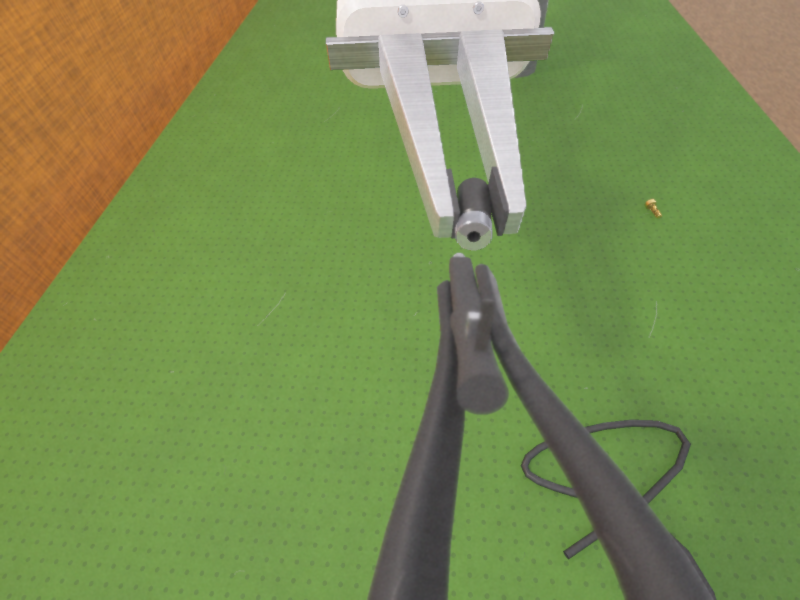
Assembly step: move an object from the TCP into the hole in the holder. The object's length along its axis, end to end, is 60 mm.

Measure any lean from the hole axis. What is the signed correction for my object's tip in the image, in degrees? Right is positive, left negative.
5°

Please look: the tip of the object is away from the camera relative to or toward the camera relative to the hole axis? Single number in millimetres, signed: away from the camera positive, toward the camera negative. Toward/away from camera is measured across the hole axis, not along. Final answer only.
-3

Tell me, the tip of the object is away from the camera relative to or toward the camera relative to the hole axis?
toward

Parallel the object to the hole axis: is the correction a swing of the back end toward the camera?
no

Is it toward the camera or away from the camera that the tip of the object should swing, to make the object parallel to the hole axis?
toward

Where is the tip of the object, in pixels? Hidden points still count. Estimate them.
(458, 258)

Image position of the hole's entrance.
(473, 236)

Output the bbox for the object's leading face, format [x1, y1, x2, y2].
[452, 252, 465, 264]

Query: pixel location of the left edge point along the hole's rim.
(467, 236)

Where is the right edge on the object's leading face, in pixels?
(465, 258)

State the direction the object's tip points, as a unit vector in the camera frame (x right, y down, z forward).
[0.06, -0.44, 0.89]

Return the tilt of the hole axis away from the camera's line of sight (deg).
36

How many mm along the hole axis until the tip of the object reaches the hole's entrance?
14 mm

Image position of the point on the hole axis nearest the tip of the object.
(474, 266)

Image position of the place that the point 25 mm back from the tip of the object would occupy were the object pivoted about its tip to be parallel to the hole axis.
(457, 323)

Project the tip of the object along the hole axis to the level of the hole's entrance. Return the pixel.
(459, 229)
